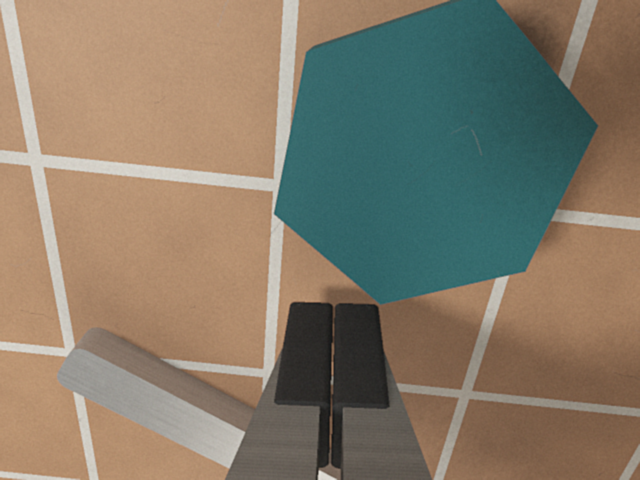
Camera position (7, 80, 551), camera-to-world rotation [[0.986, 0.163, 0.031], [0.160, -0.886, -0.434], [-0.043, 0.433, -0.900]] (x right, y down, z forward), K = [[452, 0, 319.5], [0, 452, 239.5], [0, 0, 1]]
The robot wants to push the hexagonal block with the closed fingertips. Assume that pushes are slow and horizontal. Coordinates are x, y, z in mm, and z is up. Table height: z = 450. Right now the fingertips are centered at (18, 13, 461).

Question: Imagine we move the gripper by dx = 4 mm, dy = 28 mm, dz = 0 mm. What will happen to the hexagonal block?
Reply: It slides along with almost no turn.

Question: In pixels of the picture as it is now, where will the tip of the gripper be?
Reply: (375, 232)
